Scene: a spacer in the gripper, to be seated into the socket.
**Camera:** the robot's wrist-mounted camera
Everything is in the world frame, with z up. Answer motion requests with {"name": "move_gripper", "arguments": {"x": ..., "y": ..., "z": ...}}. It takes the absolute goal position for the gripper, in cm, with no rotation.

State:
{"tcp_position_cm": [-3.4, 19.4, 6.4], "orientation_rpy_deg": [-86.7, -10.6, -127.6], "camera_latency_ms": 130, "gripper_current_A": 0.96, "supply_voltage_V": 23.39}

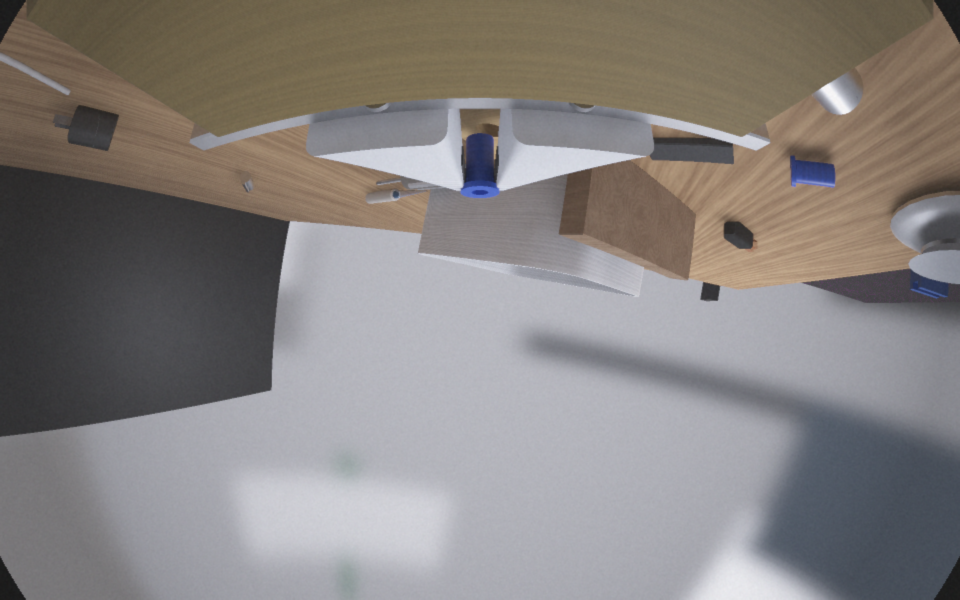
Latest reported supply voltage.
23.39 V

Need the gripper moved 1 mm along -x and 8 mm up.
{"name": "move_gripper", "arguments": {"x": -3.5, "y": 19.4, "z": 7.2}}
